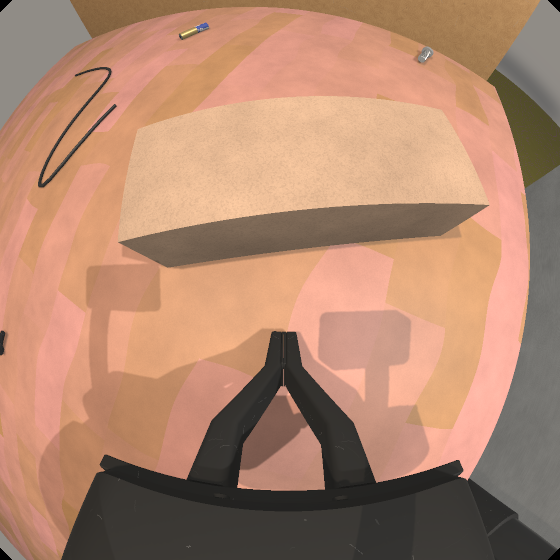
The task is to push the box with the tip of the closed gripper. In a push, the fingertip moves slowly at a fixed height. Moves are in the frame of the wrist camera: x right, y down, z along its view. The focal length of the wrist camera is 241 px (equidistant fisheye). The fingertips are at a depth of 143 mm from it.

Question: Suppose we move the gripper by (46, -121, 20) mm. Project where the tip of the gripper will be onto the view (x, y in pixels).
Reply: (344, 169)

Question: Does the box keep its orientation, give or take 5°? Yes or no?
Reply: No

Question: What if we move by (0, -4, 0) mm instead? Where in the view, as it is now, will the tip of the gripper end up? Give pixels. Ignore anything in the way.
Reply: (283, 336)

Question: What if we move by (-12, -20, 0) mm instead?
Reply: (263, 310)
